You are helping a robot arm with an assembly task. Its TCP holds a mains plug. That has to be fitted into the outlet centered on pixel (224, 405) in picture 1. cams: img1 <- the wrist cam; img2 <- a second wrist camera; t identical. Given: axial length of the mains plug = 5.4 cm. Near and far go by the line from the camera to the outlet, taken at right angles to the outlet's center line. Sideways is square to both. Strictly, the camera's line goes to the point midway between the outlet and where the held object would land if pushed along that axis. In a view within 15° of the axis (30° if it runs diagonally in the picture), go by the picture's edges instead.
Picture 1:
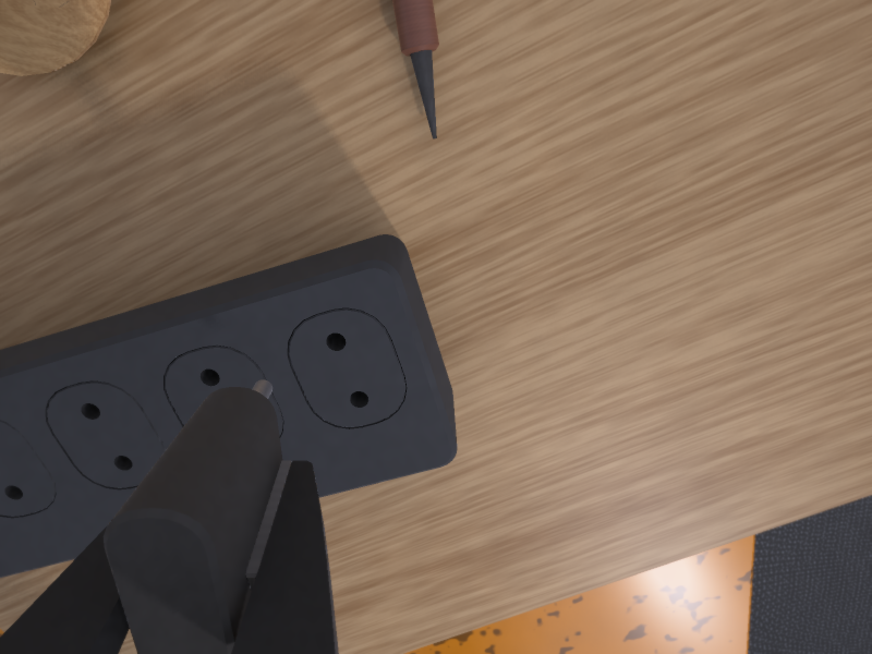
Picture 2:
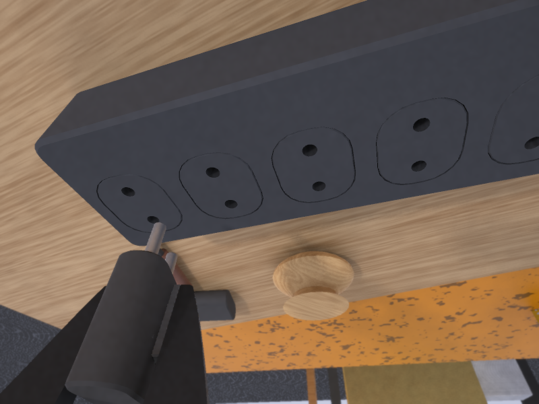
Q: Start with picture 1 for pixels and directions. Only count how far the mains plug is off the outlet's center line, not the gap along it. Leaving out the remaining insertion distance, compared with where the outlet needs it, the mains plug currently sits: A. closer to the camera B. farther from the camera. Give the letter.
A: A
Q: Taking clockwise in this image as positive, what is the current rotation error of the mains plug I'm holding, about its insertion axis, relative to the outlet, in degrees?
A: +17°
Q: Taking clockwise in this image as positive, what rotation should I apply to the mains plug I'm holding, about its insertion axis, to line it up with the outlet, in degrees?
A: -17°
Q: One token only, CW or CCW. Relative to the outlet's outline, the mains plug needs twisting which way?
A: CCW
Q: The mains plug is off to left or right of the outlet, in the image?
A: Right
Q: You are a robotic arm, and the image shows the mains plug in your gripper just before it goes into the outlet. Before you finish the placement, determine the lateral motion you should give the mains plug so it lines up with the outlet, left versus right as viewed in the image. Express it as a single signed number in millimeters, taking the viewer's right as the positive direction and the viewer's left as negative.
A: -11.9 mm
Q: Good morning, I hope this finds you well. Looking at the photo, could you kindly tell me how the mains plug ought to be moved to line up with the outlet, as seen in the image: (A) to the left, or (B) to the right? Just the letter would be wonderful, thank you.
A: A
